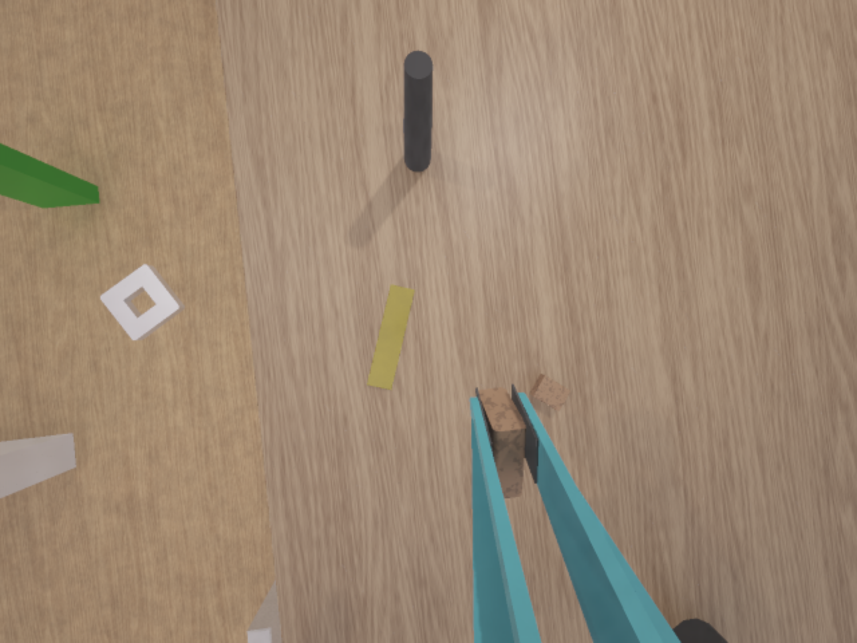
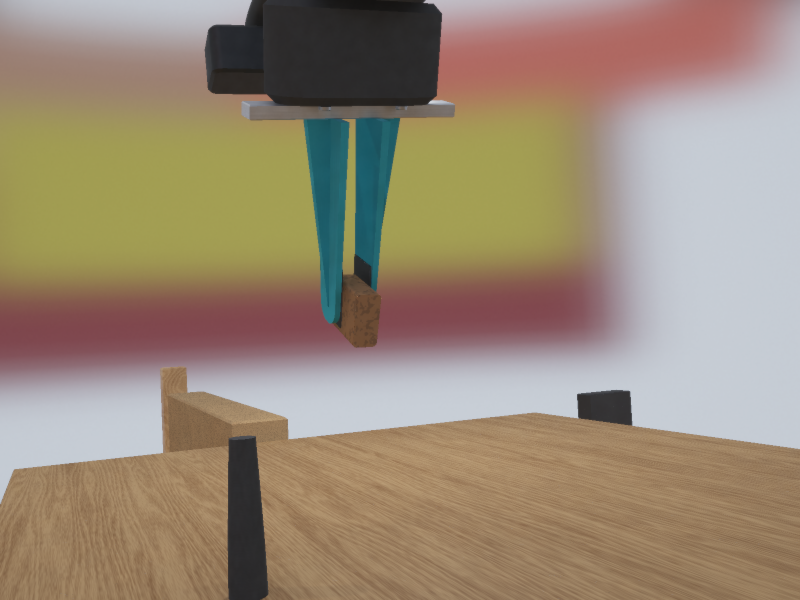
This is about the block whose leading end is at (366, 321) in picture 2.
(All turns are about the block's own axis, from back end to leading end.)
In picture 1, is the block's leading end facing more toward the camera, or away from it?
Away
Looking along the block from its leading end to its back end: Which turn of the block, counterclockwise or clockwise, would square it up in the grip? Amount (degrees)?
Counterclockwise, 5°
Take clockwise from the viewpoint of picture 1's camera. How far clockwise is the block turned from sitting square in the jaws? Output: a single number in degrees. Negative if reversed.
-5
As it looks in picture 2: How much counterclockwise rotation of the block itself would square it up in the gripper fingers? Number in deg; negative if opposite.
5
